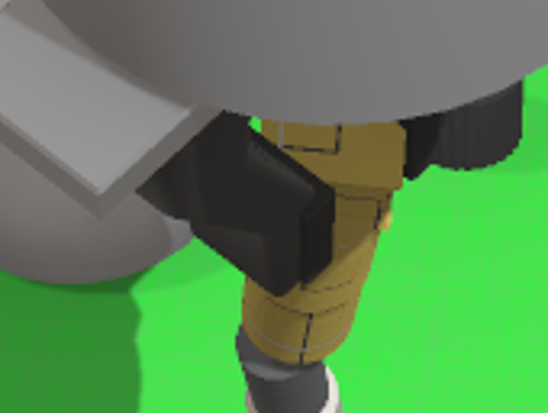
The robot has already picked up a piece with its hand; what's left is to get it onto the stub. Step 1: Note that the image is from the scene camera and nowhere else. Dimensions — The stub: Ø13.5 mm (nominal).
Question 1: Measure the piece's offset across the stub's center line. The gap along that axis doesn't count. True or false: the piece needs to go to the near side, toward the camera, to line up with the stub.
True

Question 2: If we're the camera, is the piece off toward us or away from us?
away from us

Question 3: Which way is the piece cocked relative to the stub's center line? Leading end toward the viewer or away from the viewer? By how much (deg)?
Away, 3 deg

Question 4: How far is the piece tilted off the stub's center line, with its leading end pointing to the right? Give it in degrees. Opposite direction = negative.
-9

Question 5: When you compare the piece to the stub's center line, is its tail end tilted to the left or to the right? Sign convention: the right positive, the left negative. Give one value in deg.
9

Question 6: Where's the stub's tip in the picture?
(275, 336)

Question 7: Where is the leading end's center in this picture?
(297, 311)

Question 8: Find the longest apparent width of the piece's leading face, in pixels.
113 px

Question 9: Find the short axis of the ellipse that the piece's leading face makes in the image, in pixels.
104 px

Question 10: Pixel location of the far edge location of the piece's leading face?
(285, 260)

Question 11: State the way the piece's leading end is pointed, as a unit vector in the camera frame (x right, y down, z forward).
[-0.23, 0.39, 0.89]

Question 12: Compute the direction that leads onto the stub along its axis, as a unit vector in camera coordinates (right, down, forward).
[-0.07, 0.42, 0.91]

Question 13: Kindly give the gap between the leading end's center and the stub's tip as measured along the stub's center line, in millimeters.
4 mm

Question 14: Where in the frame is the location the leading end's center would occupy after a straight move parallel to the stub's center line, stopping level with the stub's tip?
(300, 320)
